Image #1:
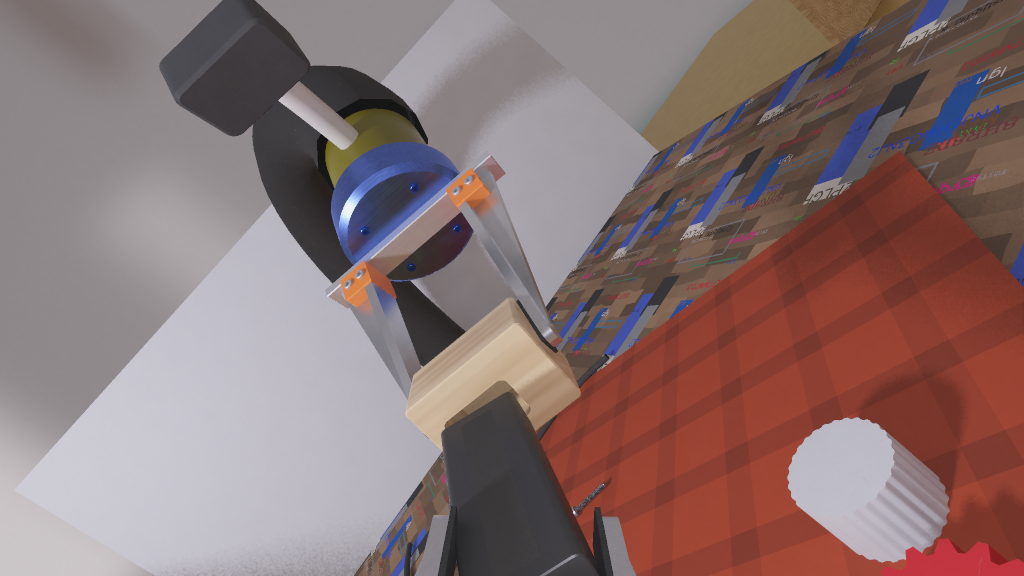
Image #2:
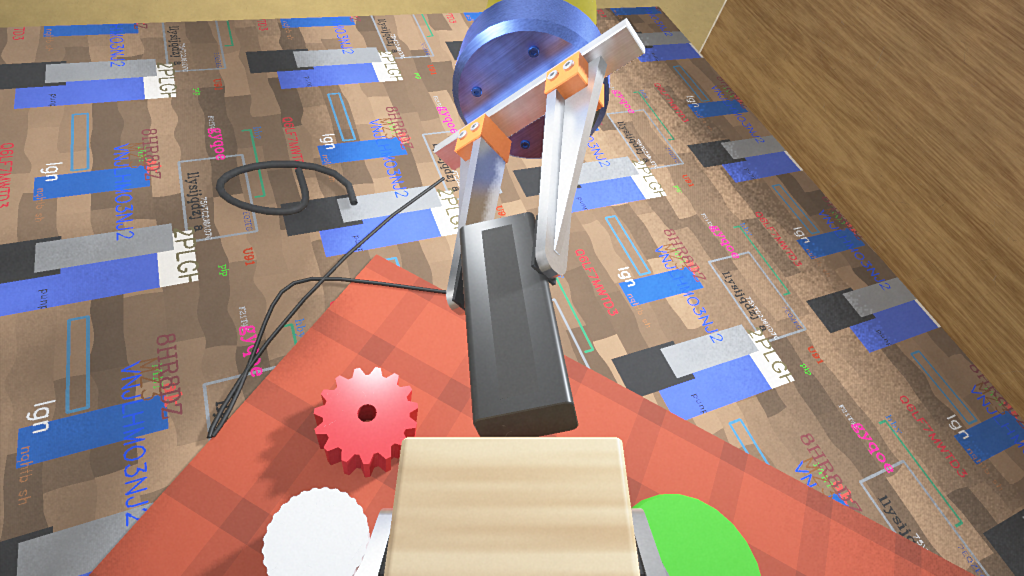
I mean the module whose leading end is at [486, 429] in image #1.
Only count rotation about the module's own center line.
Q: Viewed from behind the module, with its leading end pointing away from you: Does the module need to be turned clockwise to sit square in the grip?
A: Yes

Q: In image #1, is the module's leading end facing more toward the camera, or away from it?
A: Away

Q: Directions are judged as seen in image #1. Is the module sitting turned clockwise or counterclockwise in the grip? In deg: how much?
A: Counterclockwise, 29°

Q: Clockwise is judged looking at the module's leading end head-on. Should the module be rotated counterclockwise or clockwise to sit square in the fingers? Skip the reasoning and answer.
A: Counterclockwise
